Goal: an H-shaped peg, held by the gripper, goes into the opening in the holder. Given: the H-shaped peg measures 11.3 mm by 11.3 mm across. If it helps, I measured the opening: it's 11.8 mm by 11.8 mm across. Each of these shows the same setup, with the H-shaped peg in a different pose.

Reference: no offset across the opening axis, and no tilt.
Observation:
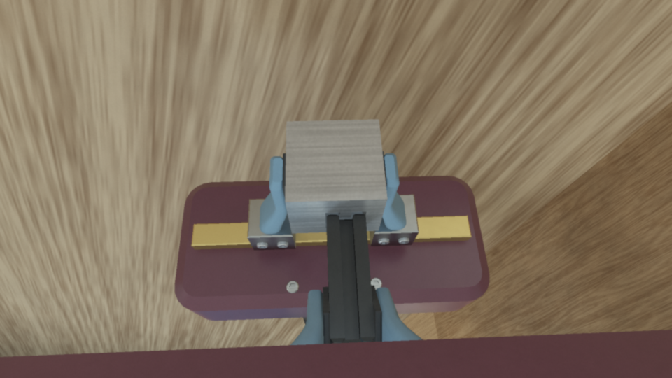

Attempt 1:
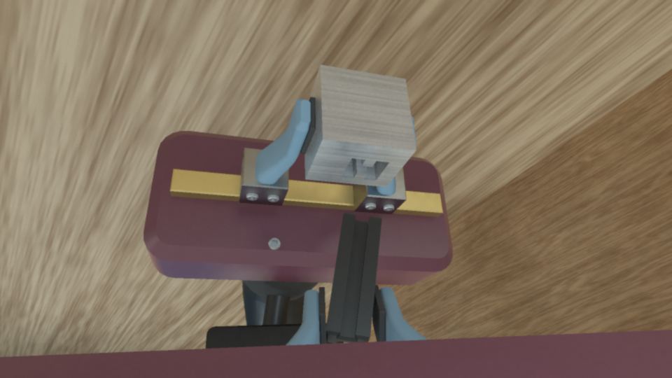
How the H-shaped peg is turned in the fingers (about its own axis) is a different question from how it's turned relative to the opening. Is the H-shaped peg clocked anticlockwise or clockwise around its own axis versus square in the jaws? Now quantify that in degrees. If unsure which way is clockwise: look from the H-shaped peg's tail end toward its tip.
0°
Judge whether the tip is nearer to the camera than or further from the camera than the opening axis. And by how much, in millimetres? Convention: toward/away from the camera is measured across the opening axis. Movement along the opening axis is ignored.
5.2 mm further
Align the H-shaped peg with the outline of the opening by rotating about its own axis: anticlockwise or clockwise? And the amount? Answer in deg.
15° clockwise
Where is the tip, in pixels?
x=361, y=222
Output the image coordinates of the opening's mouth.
x=364, y=170
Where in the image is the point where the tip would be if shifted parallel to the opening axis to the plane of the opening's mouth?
x=358, y=178
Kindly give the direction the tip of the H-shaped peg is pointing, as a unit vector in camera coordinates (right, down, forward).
[0.14, -0.84, 0.52]
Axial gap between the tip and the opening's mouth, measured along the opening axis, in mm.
15.2 mm

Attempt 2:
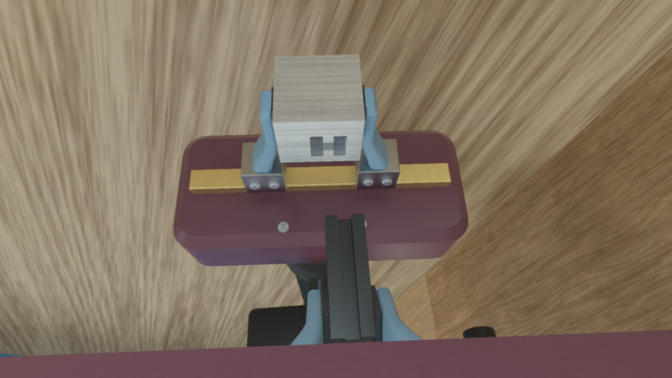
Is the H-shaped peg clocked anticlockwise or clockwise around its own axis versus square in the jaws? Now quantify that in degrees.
0°
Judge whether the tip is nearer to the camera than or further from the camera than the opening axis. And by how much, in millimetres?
0.1 mm further
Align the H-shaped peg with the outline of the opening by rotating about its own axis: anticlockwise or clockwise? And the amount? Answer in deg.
0°
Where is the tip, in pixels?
x=343, y=220
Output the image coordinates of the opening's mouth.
x=328, y=146
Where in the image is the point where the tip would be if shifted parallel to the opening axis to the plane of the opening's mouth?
x=339, y=146
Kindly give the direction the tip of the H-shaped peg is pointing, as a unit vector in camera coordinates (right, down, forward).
[-0.06, -0.89, 0.46]
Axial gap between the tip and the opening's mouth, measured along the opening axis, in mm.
26.6 mm

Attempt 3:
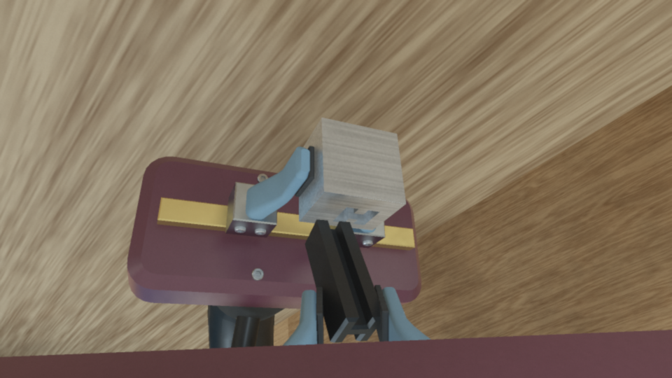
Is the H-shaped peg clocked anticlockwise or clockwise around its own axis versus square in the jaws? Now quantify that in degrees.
22° clockwise
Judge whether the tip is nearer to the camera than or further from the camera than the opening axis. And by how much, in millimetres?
4.5 mm nearer
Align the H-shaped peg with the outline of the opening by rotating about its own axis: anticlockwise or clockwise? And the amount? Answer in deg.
2° anticlockwise
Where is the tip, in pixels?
x=326, y=231
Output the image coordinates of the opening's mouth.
x=355, y=216
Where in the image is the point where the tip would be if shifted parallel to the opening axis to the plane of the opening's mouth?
x=325, y=212
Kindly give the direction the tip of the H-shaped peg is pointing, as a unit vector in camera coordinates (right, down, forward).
[-0.25, -0.67, 0.70]
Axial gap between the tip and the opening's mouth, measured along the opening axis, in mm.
6.4 mm

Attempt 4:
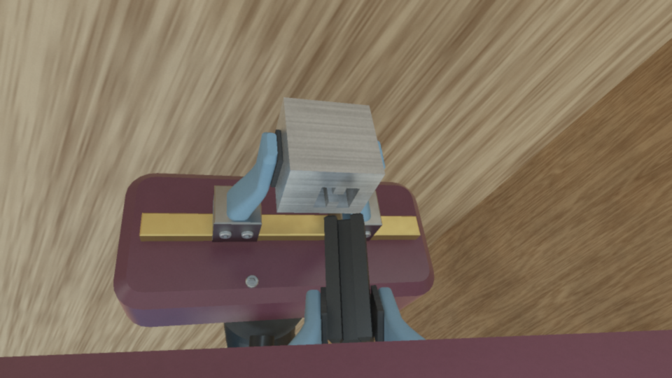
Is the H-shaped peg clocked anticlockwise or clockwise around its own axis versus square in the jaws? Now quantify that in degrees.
8° anticlockwise
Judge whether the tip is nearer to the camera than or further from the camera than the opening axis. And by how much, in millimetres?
1.2 mm further
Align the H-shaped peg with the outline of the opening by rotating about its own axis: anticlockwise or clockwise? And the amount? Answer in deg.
23° clockwise
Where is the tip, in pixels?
x=345, y=220
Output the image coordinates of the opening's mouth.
x=335, y=198
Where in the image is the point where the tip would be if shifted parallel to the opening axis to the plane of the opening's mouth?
x=341, y=199
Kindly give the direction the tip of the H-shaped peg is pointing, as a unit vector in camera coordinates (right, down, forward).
[-0.04, -0.89, 0.46]
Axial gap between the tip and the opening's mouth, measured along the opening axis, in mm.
7.5 mm

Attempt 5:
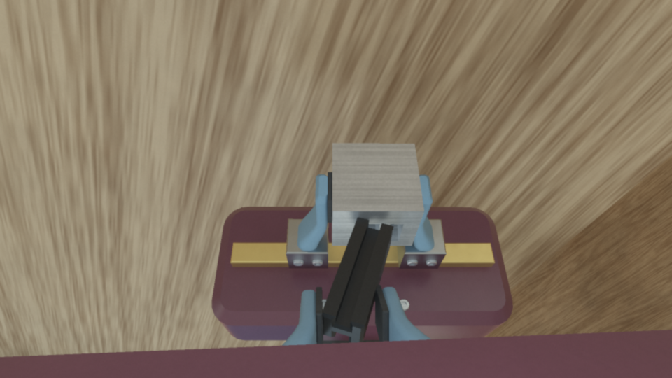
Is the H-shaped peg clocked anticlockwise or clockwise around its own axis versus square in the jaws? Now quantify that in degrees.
1° clockwise
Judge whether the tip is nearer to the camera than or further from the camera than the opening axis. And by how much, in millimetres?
6.2 mm nearer
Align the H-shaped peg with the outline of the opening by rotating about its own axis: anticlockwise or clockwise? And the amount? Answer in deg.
1° clockwise
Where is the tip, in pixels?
x=374, y=231
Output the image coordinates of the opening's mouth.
x=383, y=232
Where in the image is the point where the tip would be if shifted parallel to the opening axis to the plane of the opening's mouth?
x=374, y=224
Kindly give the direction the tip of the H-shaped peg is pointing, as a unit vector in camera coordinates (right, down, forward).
[0.30, -0.67, 0.67]
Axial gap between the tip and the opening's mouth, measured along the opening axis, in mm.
2.5 mm

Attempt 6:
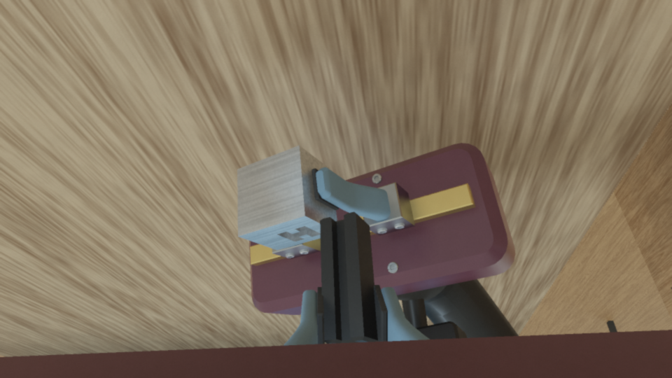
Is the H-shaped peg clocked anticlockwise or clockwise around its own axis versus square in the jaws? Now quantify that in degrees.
25° anticlockwise
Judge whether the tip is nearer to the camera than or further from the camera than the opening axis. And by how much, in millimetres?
26.4 mm nearer
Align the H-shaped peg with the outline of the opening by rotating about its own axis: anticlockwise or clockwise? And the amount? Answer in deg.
4° anticlockwise
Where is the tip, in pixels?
x=345, y=220
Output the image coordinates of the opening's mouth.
x=299, y=234
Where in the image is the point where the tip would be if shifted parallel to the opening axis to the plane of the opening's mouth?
x=342, y=201
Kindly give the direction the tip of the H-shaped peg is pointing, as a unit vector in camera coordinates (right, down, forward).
[-0.04, -0.89, 0.46]
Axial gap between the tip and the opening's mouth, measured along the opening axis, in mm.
6.4 mm

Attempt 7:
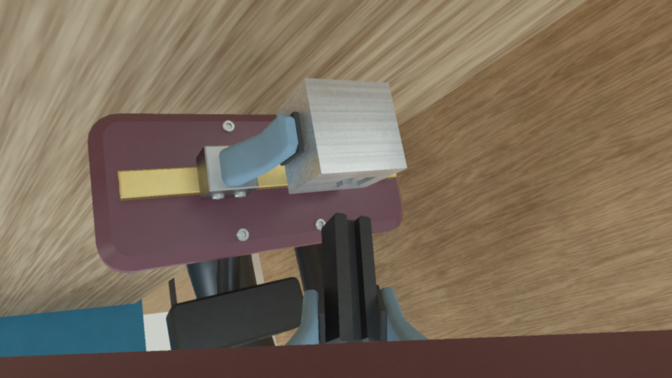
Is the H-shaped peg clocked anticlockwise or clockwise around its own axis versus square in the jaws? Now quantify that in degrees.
21° clockwise
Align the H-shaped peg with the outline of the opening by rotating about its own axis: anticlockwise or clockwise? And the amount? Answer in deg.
4° clockwise
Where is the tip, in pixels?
x=345, y=220
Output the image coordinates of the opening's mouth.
x=351, y=182
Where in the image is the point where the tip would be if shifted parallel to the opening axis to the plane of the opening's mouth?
x=338, y=184
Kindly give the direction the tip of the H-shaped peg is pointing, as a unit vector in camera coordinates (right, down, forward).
[-0.04, -0.89, 0.46]
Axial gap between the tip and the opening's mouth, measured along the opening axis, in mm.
11.1 mm
